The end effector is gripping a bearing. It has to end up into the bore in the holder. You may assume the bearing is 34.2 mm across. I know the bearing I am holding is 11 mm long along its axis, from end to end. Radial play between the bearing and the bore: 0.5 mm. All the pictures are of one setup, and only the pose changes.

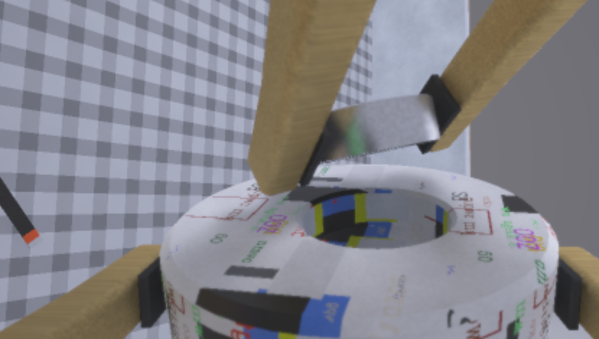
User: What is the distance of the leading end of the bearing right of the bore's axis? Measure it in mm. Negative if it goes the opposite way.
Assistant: -1.0
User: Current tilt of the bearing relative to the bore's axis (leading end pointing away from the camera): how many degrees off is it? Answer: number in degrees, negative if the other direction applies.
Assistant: -16
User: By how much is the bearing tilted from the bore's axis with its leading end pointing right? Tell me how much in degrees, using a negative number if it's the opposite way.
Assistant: 11
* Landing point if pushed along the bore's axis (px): [371, 201]
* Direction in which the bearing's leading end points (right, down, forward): [0.20, 0.98, -0.02]

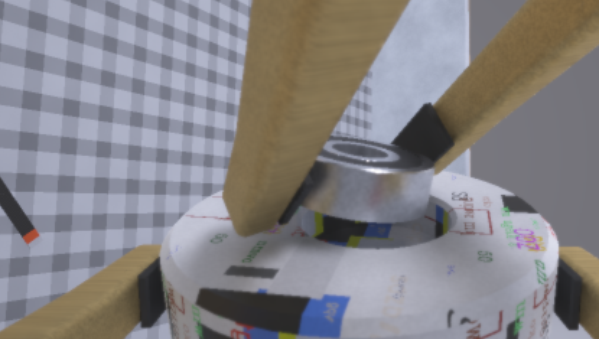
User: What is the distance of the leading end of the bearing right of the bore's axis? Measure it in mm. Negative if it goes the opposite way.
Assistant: -5.4
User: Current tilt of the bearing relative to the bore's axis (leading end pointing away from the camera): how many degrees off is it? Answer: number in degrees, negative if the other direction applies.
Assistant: -3
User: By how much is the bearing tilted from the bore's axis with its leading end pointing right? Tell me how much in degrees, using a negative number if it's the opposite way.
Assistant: -10
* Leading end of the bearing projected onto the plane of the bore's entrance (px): [353, 216]
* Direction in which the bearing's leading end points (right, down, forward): [-0.16, 0.96, 0.21]

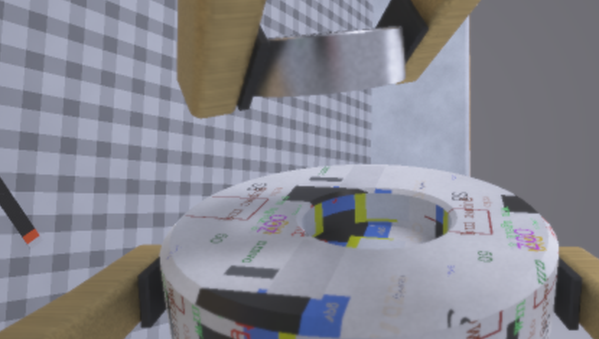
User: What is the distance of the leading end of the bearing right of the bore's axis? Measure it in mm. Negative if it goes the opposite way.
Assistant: -10.7
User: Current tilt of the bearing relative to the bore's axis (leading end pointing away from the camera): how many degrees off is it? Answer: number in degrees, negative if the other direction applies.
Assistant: -1
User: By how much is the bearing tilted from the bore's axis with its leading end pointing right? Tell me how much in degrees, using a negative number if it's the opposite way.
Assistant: 4
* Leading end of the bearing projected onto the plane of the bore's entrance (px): [330, 218]
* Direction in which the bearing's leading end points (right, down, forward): [0.09, 0.96, 0.25]

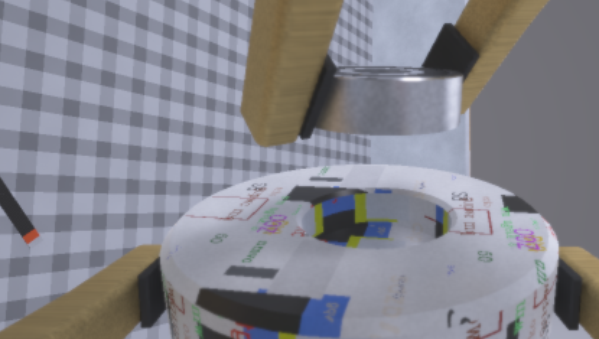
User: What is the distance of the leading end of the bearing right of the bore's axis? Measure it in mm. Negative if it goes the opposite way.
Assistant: 1.1
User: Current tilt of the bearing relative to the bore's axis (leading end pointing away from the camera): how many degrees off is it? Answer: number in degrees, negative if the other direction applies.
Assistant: -1
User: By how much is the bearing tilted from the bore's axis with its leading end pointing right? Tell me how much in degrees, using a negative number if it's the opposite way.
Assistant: -2
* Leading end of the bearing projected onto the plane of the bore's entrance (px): [381, 217]
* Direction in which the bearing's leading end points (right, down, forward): [-0.02, 0.97, 0.24]

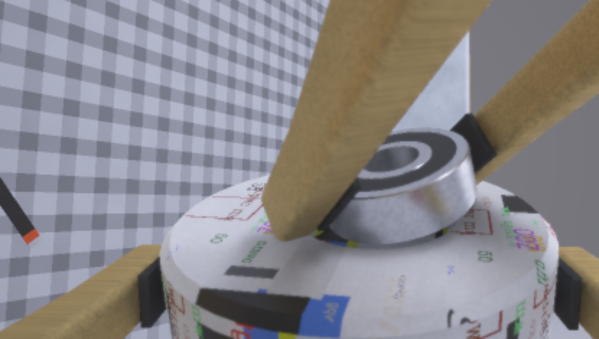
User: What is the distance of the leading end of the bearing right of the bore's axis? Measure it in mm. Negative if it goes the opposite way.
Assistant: 5.6
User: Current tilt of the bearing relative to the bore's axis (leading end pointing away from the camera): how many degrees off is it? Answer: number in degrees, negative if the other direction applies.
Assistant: 8
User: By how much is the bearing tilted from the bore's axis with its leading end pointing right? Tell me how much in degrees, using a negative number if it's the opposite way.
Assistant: 13
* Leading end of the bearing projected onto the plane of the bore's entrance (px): [400, 218]
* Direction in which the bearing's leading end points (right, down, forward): [0.24, 0.90, 0.37]

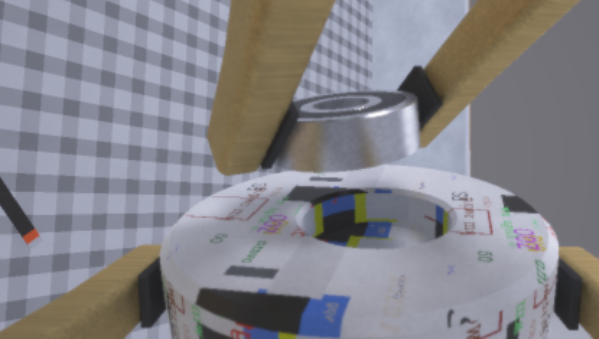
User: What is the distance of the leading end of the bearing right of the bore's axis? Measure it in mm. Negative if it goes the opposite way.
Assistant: -6.8
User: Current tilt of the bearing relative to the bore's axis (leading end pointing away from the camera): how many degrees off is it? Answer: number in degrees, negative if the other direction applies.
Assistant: 1
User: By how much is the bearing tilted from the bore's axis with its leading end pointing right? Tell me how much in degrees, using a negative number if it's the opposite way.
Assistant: 5
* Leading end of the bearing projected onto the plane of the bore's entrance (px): [347, 211]
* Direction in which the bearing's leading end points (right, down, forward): [0.10, 0.96, 0.28]

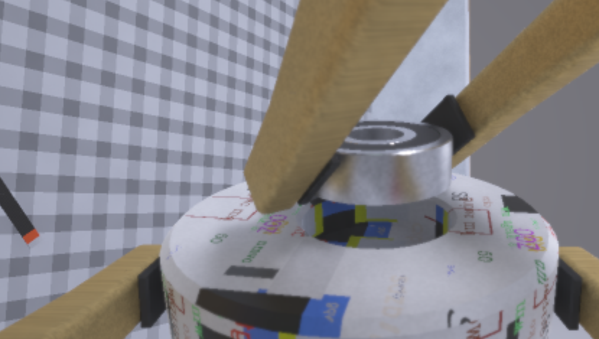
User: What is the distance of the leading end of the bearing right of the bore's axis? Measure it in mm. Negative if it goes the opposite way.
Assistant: 0.0
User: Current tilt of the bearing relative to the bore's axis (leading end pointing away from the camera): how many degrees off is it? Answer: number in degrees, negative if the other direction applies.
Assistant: 0
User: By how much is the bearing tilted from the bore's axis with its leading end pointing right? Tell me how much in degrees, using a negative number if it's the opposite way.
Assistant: 0
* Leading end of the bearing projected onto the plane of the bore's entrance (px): [376, 213]
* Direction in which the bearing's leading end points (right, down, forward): [0.02, 0.96, 0.27]

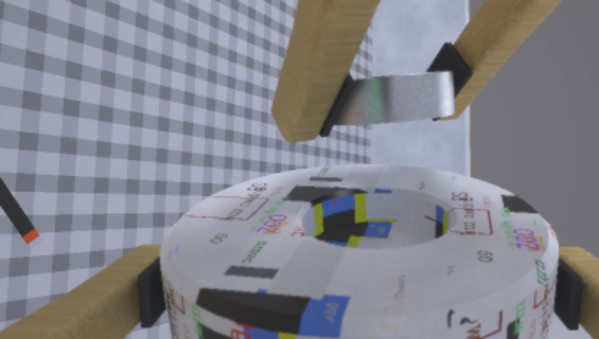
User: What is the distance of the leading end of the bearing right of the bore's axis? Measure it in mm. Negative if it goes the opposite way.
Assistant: 2.9
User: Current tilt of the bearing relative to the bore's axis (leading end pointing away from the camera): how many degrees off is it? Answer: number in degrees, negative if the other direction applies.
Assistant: -7
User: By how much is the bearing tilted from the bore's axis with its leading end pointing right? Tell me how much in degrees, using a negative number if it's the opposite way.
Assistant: 4
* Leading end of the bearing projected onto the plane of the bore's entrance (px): [387, 189]
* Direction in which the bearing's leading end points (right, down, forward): [0.08, 0.99, 0.14]
